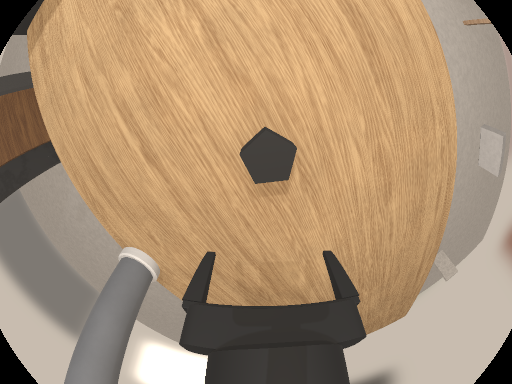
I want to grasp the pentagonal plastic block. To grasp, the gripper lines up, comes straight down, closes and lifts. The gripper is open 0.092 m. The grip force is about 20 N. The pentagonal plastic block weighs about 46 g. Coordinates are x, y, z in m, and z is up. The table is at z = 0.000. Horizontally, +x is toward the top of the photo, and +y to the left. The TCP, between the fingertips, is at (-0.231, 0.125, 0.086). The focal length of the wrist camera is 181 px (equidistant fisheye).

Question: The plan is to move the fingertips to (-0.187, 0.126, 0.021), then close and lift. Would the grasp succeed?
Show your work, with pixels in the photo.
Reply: Open fingertips: (222, 175) and (311, 175)
Their height above the table: 0.021 m
Way in: clear.
The fingers overlap it by 0.006 m from their tips.
Width at the pads: 0.038 m
Once gripped, the pads press on it about 20° from head-on.
Weight: about 46 g
Center of mass: (268, 155), 0.018 m horizontally from the middle of where it's gripped
The pads can hold that.
Answer: Yes.
